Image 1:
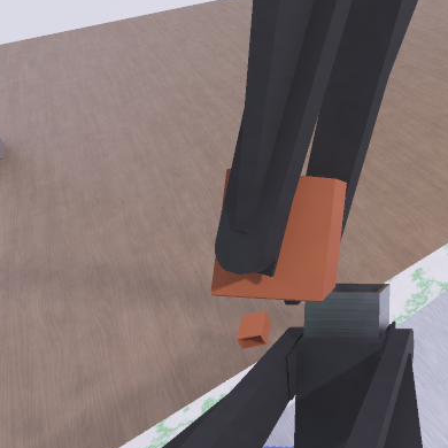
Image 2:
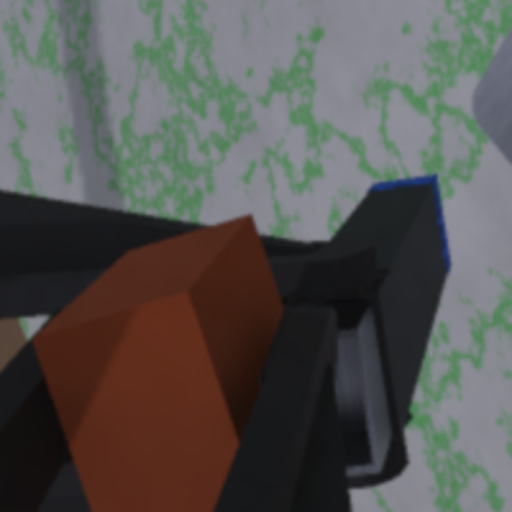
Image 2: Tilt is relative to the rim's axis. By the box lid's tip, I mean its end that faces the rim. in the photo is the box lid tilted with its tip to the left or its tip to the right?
left
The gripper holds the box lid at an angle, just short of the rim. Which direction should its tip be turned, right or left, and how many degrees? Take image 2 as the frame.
Right, 2 degrees
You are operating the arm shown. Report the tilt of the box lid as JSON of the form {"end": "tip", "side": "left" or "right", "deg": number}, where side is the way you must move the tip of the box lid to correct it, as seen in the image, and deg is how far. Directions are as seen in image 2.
{"end": "tip", "side": "right", "deg": 2}
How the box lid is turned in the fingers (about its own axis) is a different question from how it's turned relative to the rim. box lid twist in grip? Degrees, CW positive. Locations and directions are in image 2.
-18°
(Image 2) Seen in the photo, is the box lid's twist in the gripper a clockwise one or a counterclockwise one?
It's a counterclockwise twist.
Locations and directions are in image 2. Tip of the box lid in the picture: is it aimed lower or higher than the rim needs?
higher
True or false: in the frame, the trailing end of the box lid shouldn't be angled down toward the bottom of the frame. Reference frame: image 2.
True
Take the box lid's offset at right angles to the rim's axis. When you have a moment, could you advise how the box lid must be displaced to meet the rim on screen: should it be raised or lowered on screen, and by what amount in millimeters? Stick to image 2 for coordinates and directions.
Lowered, 11 mm
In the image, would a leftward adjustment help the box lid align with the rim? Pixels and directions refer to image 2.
No
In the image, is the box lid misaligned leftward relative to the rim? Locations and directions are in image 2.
Yes
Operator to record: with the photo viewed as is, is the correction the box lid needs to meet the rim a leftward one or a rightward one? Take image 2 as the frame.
Rightward
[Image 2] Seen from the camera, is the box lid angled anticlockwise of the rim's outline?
Yes
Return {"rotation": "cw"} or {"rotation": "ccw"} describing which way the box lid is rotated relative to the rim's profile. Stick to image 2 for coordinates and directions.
{"rotation": "ccw"}
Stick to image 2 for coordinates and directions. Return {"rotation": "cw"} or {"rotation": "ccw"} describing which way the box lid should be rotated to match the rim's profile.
{"rotation": "cw"}
